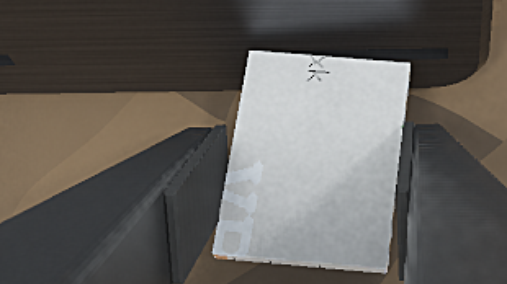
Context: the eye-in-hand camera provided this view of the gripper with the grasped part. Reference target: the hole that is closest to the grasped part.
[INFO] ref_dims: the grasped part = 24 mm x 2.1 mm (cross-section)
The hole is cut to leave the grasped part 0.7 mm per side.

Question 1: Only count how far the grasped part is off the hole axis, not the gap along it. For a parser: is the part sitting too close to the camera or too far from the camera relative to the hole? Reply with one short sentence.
It is too close to the camera.
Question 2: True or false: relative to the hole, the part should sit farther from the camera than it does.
True
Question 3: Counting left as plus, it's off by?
5 mm
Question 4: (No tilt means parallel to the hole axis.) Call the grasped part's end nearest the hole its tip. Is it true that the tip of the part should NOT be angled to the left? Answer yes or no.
no
